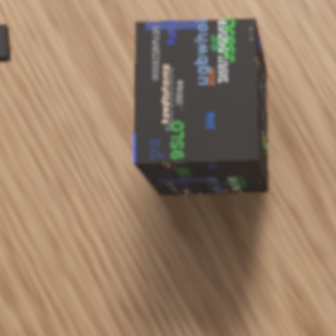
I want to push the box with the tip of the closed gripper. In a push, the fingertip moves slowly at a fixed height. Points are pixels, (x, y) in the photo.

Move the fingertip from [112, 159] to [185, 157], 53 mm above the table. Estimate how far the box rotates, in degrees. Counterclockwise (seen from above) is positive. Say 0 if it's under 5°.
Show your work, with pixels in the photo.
In the photo, it goes mostly right.
The center of mass is at [205, 111]. Projected to the push's height, it's at [202, 104].
The push's line passes below the center of mass.
Pushing right, below the center of mass, turns it counterclockwise.
Answer: 26
